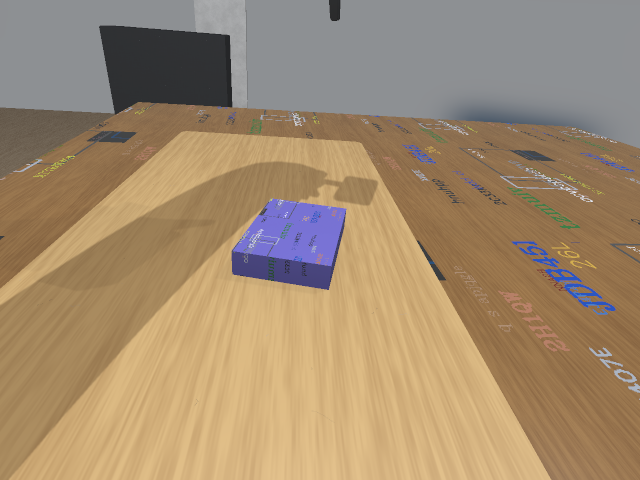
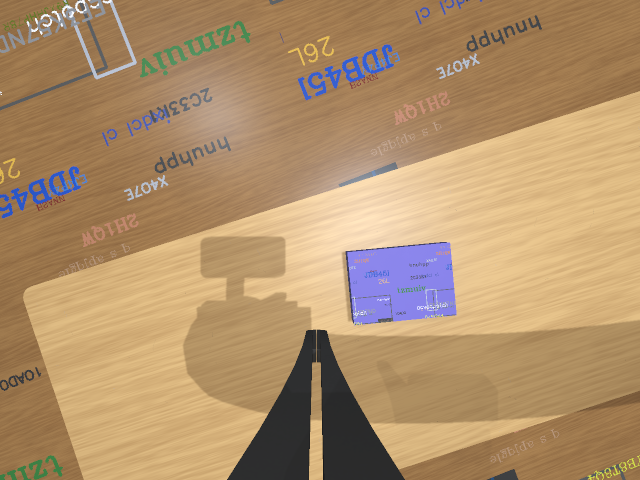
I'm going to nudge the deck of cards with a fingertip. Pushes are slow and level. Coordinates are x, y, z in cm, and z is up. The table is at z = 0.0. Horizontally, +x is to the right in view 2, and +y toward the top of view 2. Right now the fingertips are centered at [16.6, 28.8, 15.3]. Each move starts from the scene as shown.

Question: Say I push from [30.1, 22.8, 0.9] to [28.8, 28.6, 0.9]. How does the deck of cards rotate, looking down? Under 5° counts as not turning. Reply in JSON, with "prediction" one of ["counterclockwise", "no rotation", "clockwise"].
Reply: {"prediction": "counterclockwise"}

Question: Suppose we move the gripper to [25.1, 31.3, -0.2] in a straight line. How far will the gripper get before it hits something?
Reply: About 15.5 cm

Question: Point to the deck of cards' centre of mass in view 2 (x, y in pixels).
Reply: [399, 282]

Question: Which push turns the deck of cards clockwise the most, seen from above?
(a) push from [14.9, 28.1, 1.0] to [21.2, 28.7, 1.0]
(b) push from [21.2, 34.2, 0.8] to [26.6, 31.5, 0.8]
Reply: (b)

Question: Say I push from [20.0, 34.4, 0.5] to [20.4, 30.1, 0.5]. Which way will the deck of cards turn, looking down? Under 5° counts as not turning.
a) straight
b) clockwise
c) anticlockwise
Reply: c

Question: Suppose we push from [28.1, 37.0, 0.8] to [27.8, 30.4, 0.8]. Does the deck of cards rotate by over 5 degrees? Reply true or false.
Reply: true
